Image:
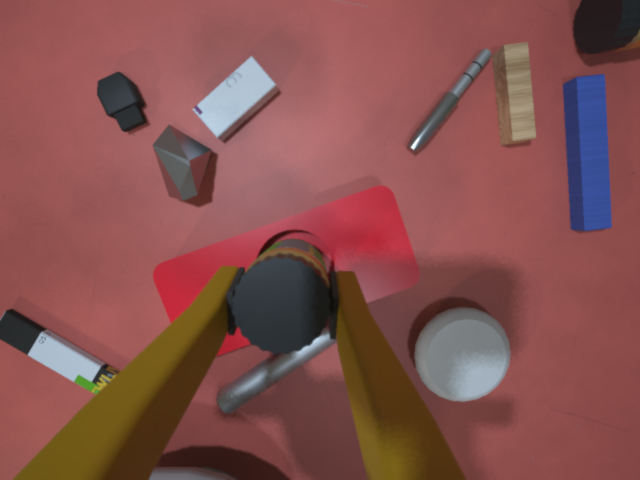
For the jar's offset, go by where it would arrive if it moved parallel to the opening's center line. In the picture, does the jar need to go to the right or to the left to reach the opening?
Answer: It needs to go to the right.
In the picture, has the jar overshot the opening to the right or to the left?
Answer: It has overshot to the left.
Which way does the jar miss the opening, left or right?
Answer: left
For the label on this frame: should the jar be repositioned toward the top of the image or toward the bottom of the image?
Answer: Top
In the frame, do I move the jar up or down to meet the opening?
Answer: up
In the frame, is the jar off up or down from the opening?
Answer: down
